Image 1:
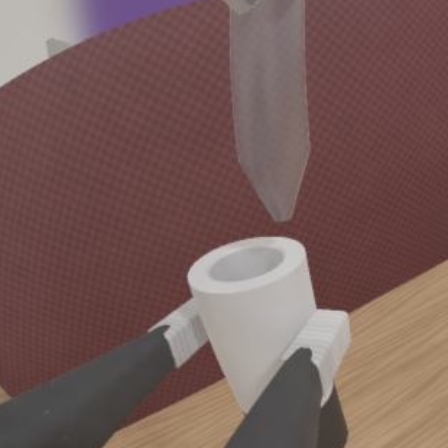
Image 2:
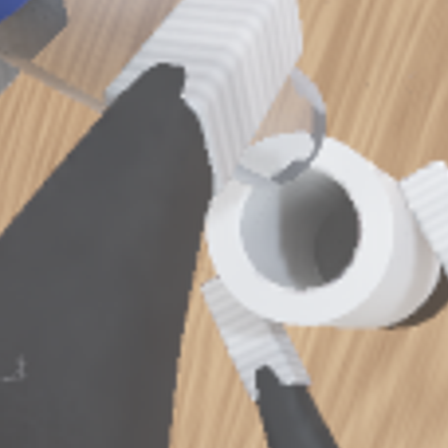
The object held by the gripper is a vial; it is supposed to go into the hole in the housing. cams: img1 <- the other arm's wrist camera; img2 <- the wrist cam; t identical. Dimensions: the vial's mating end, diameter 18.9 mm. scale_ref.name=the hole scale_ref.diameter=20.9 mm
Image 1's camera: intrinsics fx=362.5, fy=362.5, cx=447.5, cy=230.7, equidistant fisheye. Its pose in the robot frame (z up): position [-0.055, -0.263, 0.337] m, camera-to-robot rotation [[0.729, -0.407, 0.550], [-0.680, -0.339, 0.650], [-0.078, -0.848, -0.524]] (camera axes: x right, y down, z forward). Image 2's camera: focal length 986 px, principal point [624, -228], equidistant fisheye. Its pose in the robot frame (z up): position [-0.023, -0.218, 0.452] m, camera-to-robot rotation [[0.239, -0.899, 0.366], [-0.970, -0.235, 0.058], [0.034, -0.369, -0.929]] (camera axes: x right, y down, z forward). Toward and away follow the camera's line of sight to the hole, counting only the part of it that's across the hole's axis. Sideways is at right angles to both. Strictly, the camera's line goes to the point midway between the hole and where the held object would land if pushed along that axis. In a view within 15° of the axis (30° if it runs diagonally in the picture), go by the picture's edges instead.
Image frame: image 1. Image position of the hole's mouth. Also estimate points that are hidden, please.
[245, 261]
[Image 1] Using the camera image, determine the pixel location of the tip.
[283, 218]
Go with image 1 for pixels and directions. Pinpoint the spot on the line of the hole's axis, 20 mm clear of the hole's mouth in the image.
[230, 185]
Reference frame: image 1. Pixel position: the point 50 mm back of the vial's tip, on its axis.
[267, 25]
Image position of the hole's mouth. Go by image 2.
[297, 227]
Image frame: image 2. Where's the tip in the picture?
[299, 145]
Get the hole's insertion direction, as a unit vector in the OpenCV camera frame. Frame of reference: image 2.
[0.00, 0.53, 0.85]
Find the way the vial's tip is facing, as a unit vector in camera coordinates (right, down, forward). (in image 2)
[0.00, 0.53, 0.85]
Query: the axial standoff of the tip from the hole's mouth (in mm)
8.0 mm
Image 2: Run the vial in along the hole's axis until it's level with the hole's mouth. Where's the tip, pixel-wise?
[314, 154]
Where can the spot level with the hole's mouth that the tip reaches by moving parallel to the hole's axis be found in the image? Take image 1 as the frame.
[287, 246]
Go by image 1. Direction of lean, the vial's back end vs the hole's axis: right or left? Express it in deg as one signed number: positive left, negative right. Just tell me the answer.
0
